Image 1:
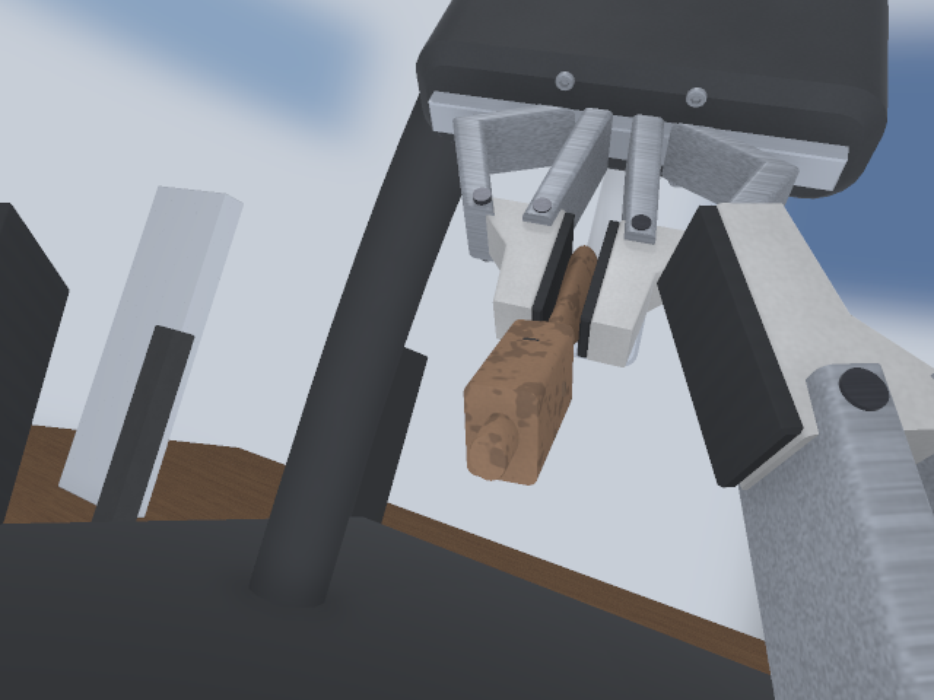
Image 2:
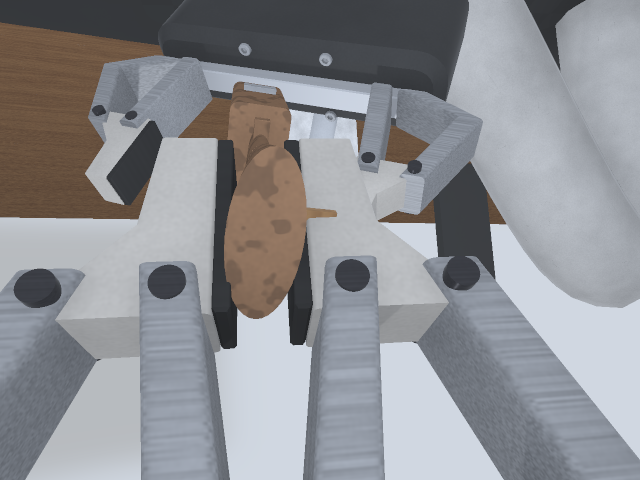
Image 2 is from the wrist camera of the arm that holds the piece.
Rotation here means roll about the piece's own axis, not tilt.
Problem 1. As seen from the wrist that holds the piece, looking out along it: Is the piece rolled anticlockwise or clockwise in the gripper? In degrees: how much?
7.6° clockwise
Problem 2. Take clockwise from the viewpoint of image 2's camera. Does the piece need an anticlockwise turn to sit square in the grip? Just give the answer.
yes
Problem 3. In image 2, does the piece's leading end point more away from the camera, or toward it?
away
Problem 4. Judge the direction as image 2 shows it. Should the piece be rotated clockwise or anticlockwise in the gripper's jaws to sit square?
anticlockwise
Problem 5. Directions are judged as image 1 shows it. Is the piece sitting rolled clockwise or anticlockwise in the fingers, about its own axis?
anticlockwise
